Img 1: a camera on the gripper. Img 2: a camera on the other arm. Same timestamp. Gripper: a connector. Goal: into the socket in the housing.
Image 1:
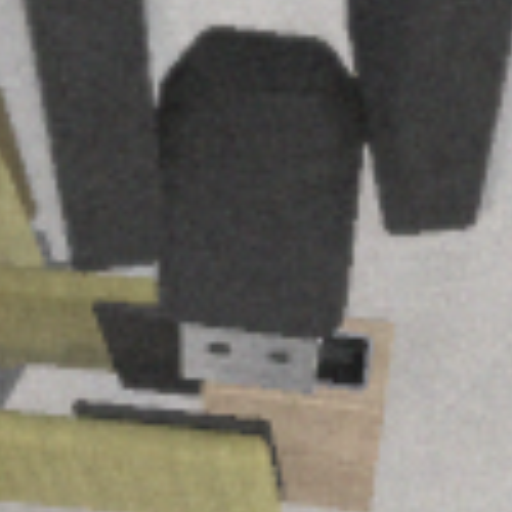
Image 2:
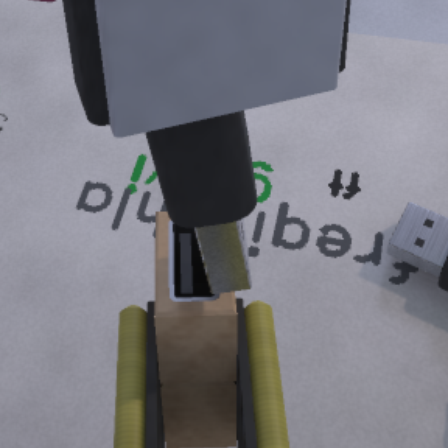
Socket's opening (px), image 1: [299, 354]
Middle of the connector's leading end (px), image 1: [251, 366]
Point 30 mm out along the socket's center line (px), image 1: [305, 201]
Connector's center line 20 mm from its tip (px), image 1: [256, 235]
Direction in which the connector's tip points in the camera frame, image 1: [-0.02, 0.60, 0.80]
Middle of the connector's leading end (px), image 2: [228, 251]
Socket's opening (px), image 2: [193, 257]
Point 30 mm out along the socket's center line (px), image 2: [184, 51]
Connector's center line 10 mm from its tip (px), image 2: [213, 188]
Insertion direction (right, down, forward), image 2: [0.05, 0.82, 0.58]
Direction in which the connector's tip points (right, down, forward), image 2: [0.20, 0.80, 0.56]
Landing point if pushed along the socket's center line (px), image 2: [228, 281]
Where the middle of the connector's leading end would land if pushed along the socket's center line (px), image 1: [251, 388]

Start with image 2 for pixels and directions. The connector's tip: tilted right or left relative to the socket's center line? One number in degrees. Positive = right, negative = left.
+8.8

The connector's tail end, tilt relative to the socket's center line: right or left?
Left

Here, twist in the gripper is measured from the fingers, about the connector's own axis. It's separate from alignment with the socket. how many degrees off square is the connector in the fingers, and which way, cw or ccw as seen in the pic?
15.3° cw

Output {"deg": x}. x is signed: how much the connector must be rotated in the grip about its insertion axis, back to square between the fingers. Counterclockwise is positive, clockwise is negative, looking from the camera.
{"deg": 15.3}

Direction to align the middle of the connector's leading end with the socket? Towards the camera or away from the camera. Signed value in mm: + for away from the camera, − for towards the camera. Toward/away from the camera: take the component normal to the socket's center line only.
+4

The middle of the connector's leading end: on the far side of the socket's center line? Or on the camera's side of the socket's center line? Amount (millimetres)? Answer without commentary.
4 mm to the camera's side

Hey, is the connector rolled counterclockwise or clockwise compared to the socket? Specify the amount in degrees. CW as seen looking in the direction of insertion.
0.2 degrees counterclockwise

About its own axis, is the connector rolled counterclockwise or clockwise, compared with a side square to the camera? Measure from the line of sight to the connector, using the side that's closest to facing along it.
Clockwise

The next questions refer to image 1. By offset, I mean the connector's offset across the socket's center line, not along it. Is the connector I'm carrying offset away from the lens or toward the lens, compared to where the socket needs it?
It's offset toward the lens.

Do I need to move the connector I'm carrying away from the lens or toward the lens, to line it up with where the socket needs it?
I need to move it away from the lens.

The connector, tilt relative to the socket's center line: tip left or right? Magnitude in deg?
1.3 degrees left

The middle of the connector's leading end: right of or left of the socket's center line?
Left
